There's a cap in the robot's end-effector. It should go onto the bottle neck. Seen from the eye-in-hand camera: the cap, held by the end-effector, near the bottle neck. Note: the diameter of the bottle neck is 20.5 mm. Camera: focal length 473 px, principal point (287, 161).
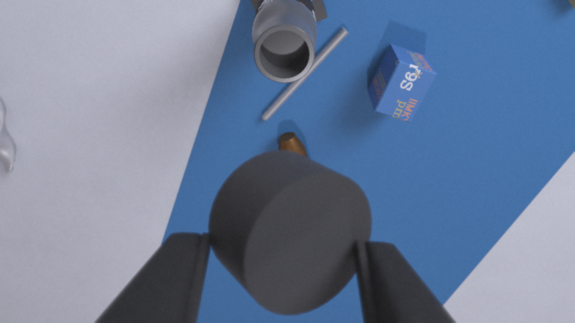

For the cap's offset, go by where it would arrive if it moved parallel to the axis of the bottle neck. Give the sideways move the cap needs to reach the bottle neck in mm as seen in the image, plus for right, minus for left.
+1.9 mm
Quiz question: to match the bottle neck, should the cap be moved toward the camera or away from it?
Toward it
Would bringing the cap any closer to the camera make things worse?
No
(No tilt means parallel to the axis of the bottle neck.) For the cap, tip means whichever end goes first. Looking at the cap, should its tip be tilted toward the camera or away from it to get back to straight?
toward
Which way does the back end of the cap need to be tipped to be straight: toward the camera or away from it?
The back end needs to be tipped away from the camera.
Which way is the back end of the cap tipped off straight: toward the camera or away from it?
The back end is tipped toward the camera.
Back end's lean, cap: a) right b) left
a
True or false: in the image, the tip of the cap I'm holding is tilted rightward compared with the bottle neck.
False
